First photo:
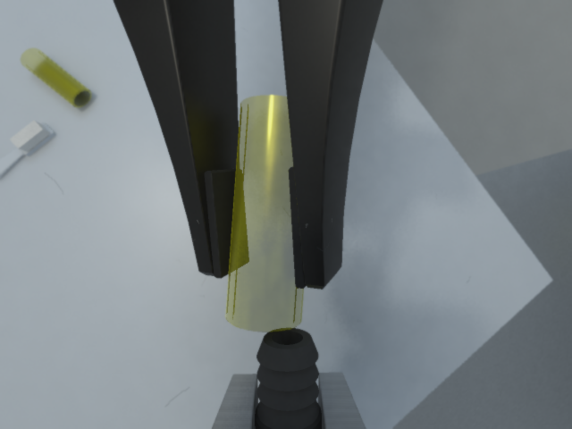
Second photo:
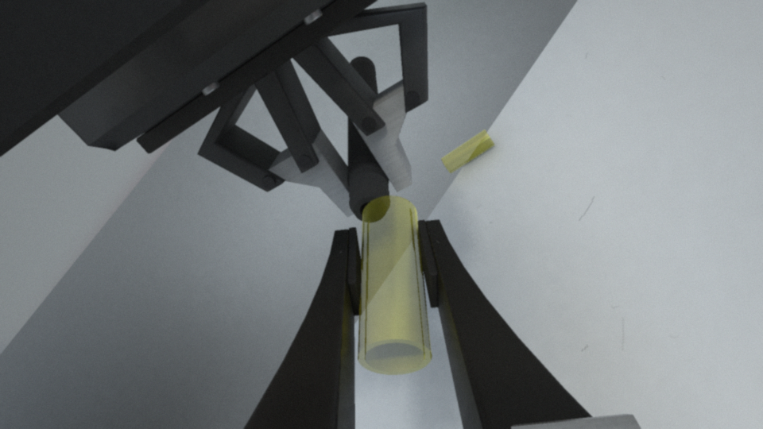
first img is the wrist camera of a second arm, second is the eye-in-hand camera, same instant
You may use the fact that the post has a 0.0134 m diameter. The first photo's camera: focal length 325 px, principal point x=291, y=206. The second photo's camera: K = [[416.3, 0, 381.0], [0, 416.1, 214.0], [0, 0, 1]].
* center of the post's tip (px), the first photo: x=287, y=337
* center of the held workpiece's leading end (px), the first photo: x=263, y=318
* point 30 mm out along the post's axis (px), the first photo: x=286, y=197
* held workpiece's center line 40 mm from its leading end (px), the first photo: x=276, y=139
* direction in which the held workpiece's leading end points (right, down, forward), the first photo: [-0.07, 1.00, 0.00]
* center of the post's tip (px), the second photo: x=370, y=210
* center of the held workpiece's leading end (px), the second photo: x=389, y=215
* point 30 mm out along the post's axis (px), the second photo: x=374, y=282
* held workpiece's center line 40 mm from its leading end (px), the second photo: x=393, y=331
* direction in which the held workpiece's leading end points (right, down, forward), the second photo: [-0.01, -0.69, 0.72]
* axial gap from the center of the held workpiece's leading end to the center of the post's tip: 0.32 cm
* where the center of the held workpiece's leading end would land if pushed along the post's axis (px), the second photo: x=389, y=208
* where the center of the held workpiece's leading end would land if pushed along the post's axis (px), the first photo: x=264, y=332
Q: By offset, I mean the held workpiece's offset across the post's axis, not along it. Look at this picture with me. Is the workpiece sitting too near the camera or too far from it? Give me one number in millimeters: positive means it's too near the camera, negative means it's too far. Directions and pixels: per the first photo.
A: -3.0 mm
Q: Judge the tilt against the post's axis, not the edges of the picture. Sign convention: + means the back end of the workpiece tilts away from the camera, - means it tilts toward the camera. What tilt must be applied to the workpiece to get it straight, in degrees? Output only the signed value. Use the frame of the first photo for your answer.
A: -2
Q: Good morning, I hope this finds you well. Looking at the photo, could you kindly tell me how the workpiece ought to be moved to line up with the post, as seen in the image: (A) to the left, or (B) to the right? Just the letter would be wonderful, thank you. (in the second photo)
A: A
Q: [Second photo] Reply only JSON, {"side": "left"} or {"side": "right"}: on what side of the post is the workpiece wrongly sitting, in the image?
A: {"side": "right"}
